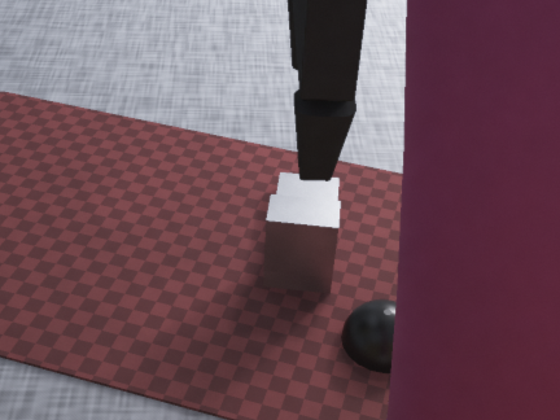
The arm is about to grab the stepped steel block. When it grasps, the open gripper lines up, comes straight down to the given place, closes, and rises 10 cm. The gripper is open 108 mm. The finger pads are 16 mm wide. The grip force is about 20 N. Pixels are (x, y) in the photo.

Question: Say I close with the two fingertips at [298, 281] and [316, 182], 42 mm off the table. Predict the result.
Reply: It's held firmly, and lifts cleanly.
